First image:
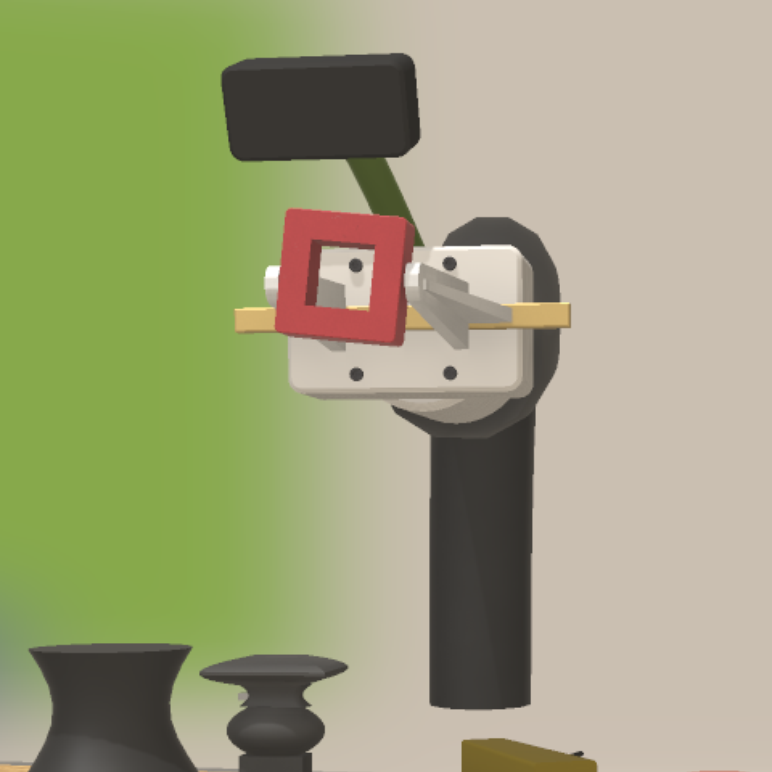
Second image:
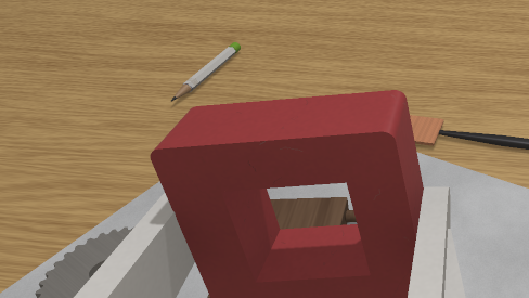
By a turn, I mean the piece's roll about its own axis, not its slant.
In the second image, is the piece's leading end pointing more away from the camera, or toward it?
away
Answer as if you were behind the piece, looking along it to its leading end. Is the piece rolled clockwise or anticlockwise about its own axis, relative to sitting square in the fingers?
anticlockwise
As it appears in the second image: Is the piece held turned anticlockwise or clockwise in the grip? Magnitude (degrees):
6 deg anticlockwise
